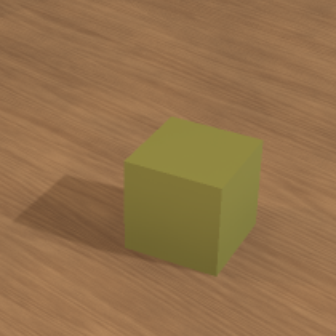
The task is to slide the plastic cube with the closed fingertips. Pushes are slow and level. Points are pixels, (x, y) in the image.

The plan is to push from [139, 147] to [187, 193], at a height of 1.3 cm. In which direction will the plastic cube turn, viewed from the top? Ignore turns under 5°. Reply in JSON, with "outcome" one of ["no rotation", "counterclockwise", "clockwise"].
{"outcome": "clockwise"}
